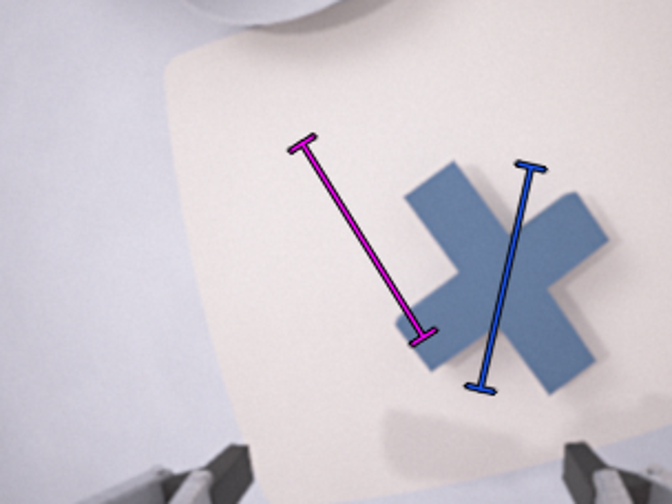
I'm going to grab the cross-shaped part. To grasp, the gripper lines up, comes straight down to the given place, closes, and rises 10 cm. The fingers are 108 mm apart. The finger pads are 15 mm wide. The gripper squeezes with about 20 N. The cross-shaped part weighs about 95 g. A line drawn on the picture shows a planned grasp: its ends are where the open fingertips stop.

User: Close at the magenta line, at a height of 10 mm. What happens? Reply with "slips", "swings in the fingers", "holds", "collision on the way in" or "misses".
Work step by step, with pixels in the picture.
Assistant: Open fingertips: (302, 143) and (423, 337)
Way in: a finger hits the cross-shaped part at (422, 361).
Answer: collision on the way in
